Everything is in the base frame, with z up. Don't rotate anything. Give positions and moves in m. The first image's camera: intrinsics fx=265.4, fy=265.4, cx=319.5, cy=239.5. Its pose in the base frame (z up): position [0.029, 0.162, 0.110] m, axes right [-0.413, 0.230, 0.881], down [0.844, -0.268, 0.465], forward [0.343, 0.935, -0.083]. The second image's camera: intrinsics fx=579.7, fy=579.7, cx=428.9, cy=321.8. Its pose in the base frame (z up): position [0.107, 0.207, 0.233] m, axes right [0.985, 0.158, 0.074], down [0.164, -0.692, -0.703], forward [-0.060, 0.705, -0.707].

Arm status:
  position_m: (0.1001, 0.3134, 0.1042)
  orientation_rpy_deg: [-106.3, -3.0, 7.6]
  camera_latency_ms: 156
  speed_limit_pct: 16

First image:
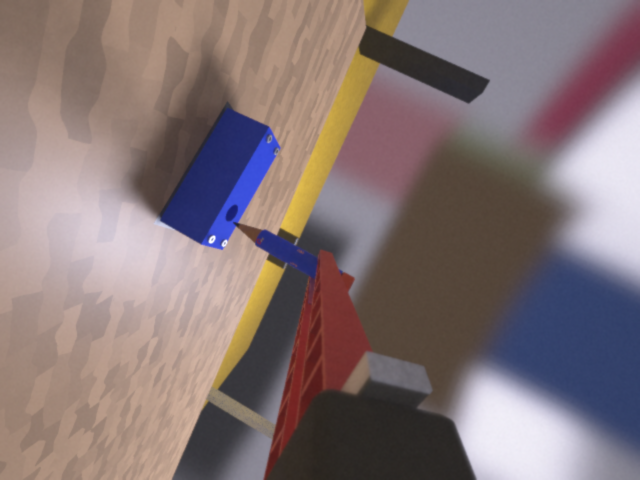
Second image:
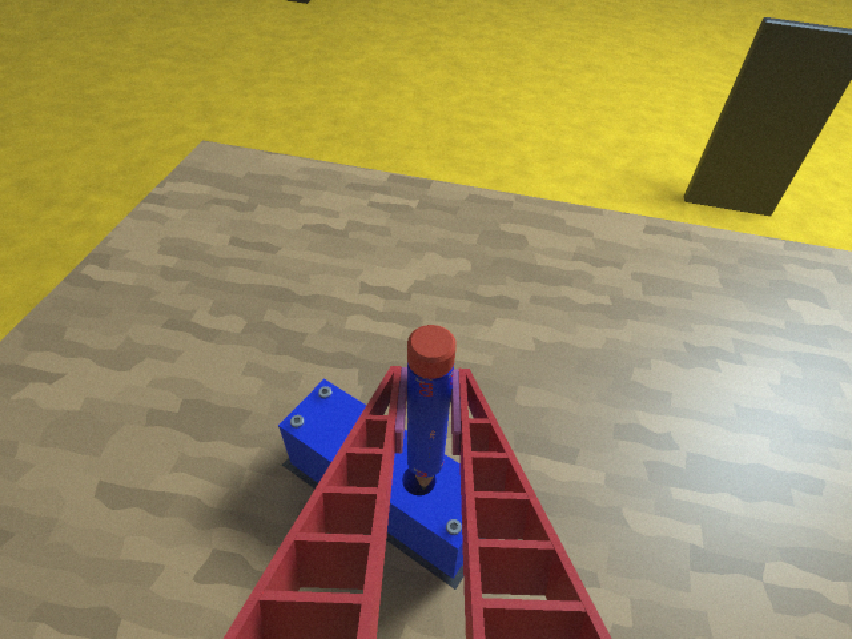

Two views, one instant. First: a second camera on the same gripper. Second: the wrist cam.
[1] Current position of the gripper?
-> (0.1001, 0.3134, 0.1042)
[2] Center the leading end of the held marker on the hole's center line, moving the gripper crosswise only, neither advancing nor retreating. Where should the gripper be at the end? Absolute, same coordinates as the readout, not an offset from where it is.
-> (0.0973, 0.3193, 0.1046)
